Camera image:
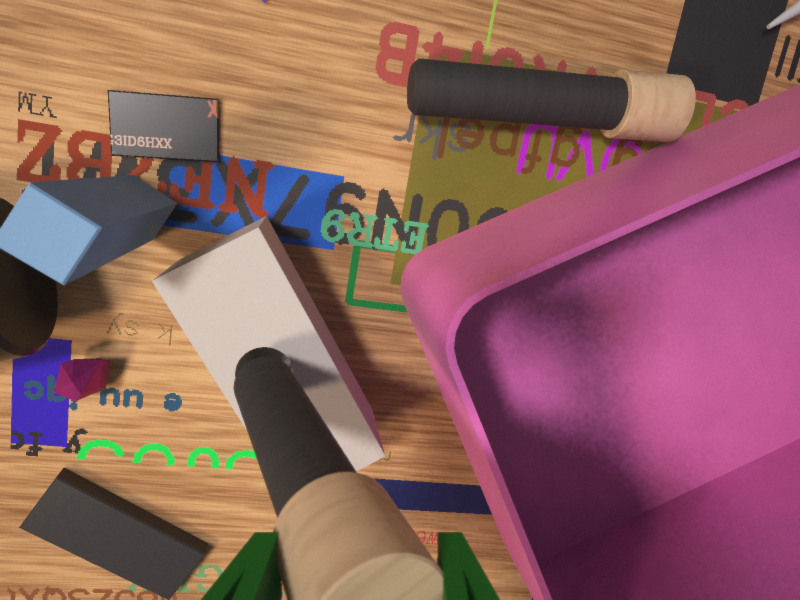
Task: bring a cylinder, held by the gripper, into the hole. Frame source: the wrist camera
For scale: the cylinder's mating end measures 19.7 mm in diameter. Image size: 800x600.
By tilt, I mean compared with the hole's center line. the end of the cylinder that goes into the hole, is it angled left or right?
left
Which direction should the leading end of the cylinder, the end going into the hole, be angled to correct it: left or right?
right
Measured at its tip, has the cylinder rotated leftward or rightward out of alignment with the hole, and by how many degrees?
Leftward, 14°
